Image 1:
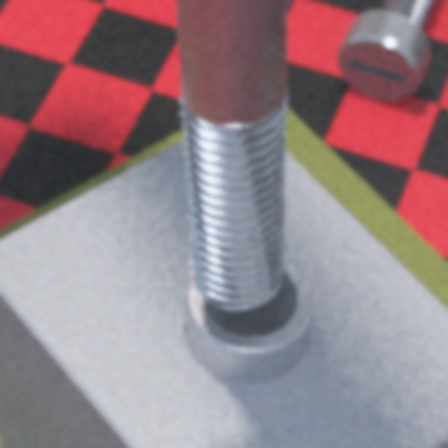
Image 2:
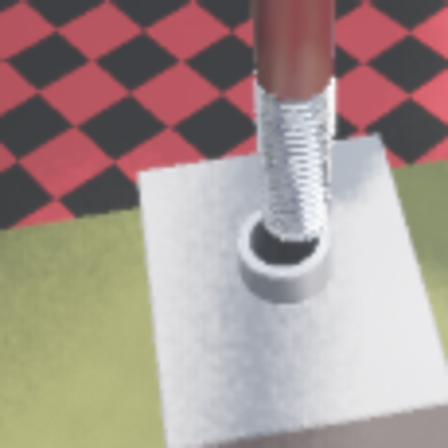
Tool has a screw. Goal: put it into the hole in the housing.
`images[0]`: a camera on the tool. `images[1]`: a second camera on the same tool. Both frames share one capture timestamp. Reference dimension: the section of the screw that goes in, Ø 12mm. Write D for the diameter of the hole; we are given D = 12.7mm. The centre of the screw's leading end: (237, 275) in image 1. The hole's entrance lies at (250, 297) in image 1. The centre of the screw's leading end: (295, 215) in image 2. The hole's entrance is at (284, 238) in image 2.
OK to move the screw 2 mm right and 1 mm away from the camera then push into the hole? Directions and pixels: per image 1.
Not yet. Swing the screw's top 3 degrees right, pivoting on its tip. Then make that move, and push it straight in.
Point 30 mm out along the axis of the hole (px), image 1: (265, 149)
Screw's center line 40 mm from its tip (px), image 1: (233, 54)
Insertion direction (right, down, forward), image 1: [-0.07, 0.57, 0.82]
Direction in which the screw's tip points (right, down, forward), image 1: [-0.01, 0.57, 0.82]
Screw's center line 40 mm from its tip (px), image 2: (293, 46)
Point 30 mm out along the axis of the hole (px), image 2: (272, 120)
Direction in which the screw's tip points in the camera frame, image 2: [-0.02, 0.60, 0.80]
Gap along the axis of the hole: 6 mm
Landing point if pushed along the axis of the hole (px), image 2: (297, 238)
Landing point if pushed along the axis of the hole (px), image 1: (235, 303)
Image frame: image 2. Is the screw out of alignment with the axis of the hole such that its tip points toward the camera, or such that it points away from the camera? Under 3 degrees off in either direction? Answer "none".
none
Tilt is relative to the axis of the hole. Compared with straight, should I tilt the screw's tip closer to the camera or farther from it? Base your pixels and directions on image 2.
Closer to the camera.
